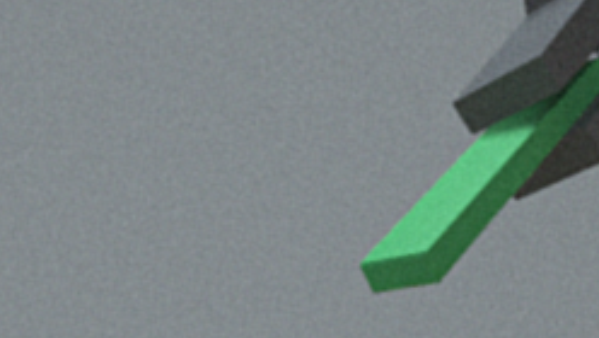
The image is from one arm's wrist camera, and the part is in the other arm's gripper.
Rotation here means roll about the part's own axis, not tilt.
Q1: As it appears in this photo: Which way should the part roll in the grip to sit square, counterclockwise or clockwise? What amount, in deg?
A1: counterclockwise, 11°
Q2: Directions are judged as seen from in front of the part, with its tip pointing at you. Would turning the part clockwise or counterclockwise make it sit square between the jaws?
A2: counterclockwise
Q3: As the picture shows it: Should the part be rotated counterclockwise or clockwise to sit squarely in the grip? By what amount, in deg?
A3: counterclockwise, 11°
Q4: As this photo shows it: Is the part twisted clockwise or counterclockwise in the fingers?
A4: clockwise
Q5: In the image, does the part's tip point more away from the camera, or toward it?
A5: toward
